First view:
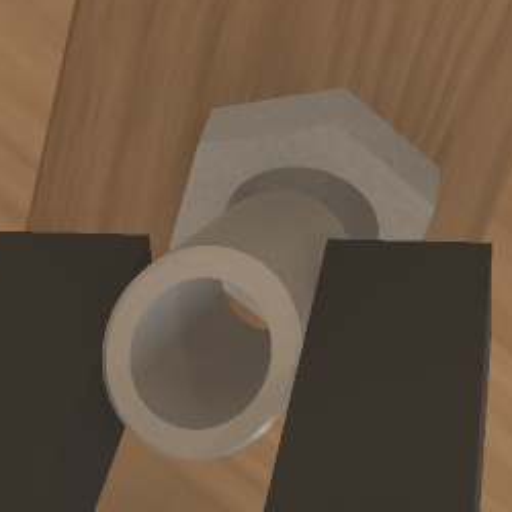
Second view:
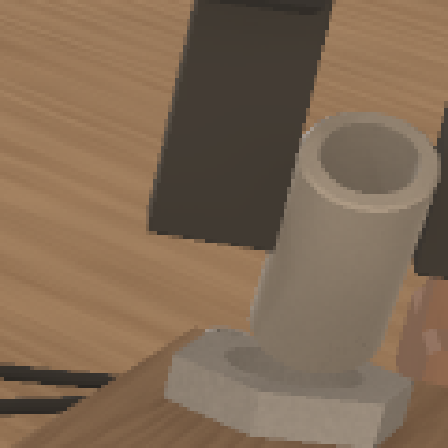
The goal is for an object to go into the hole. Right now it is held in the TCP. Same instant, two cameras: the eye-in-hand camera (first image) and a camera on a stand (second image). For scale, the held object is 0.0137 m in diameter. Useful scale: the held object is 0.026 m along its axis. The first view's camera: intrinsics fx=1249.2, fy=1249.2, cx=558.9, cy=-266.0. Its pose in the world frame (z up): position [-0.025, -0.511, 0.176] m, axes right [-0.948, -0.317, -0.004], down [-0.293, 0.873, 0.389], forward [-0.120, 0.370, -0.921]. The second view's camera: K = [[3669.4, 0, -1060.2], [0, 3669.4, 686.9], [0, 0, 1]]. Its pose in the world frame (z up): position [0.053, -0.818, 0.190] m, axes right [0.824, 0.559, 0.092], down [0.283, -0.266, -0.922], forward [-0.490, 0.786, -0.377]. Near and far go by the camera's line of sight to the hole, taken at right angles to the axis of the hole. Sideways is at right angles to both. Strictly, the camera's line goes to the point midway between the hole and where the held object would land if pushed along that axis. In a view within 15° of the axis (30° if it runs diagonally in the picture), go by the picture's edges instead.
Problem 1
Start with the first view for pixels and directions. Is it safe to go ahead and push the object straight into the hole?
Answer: Not yet. Tilt the object's rear end 8° right and 34° farther from the camera, pivoting on its tip. Move the object 0.001 m right and 0.001 m closer to the camera. Then push it straight in.
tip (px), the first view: (276, 271)
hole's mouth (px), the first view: (301, 227)
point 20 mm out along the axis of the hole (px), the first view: (250, 422)
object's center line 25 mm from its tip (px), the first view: (202, 350)
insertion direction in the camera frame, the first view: [0.00, -0.39, 0.92]
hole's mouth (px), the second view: (293, 367)
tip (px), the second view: (316, 324)
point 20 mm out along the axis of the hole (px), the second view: (338, 184)
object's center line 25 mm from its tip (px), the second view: (368, 162)
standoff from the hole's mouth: 0.005 m
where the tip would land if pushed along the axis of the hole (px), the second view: (305, 368)
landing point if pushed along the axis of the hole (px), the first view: (287, 229)
